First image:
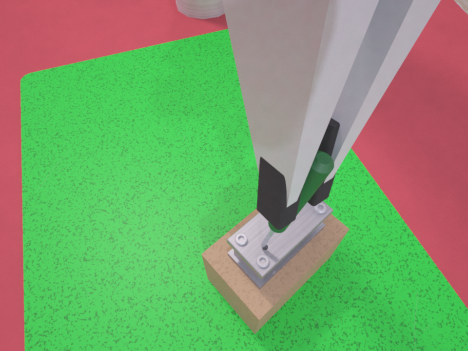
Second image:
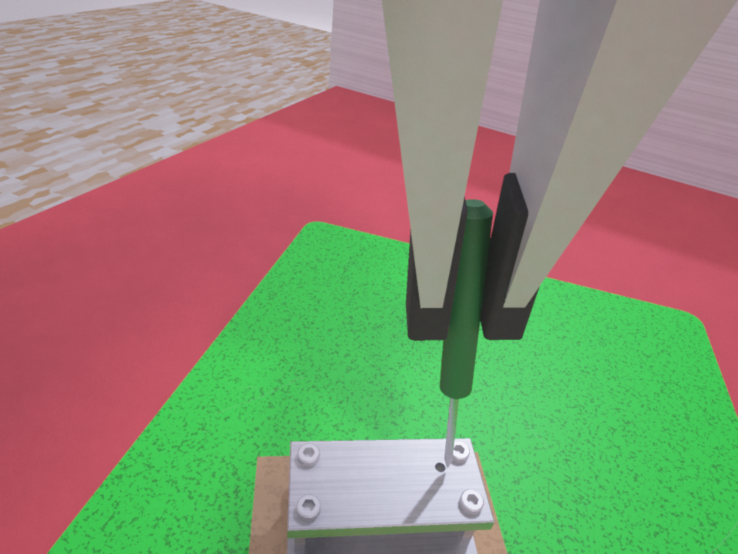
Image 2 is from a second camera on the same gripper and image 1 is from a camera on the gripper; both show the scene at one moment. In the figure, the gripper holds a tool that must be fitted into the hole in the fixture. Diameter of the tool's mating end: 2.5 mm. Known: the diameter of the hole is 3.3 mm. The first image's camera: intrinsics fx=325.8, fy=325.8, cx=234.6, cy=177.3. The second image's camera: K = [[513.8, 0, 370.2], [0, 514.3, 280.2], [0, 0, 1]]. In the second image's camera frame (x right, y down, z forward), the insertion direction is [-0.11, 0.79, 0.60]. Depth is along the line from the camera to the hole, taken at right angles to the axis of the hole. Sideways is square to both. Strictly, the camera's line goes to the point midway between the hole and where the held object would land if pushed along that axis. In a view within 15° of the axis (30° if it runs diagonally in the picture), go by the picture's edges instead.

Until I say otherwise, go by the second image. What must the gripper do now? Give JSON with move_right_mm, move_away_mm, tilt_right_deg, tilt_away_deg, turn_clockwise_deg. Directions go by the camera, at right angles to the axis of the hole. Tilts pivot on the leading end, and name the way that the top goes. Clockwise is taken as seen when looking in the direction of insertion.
{"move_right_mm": -2.0, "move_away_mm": 0.1, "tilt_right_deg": 9, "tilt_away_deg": -5, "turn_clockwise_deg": 0}
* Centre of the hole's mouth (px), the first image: (265, 247)
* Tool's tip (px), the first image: (261, 247)
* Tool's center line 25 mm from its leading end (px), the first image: (273, 229)
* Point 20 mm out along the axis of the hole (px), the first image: (268, 231)
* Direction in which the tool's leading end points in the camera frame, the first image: [-0.16, 0.51, 0.85]
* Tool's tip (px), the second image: (447, 467)
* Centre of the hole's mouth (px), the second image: (440, 467)
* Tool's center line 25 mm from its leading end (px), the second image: (453, 404)
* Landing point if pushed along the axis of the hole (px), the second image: (446, 470)
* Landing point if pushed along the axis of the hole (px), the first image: (261, 247)

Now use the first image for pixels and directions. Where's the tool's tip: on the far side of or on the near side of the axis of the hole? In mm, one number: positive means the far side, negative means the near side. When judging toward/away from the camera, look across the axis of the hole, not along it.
-1

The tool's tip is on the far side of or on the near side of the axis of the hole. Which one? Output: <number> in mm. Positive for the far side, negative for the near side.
-1

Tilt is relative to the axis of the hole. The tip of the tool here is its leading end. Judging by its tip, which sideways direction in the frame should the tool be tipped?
Right

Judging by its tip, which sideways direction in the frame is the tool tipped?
Left
